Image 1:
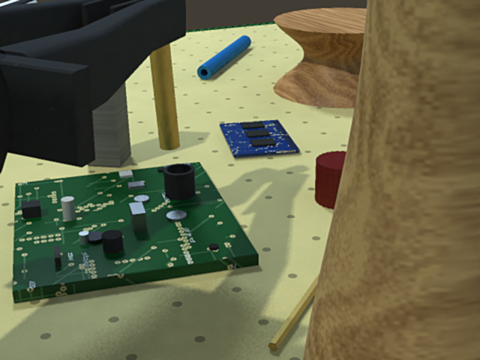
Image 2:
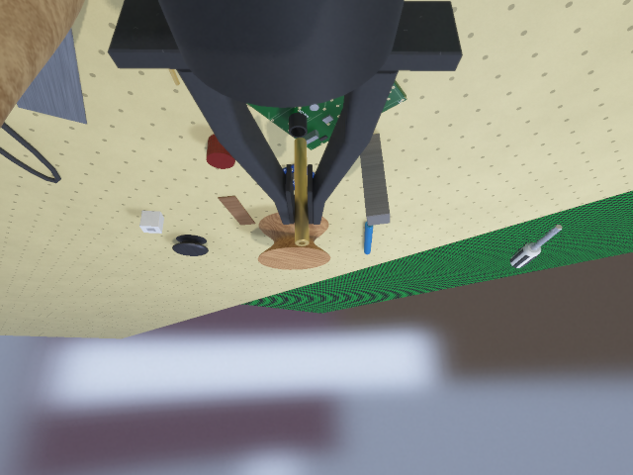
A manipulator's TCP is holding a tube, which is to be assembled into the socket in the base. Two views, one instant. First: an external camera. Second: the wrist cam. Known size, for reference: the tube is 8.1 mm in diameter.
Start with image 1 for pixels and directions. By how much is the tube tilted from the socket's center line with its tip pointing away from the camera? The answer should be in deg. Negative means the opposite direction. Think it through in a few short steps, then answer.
Tip at (169, 146)
30 mm back along its center line: (162, 74)
If it were straight, that would be at (165, 72)
The difference has a component of 1.5 px towards the camera
At about 0.65 px/mm, that's 1.5 / 0.65 = 2.3 mm
Its back end leans asin(2.3 / 30) = 4° that way, so its tip points away from the camera
Final answer: 4
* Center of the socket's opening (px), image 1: (178, 169)
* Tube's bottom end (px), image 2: (300, 141)
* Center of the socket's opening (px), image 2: (298, 132)
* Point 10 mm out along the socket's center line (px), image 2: (298, 144)
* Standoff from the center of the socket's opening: 11.1 mm
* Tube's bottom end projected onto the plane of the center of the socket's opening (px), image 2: (300, 128)
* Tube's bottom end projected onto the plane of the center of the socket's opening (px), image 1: (171, 171)
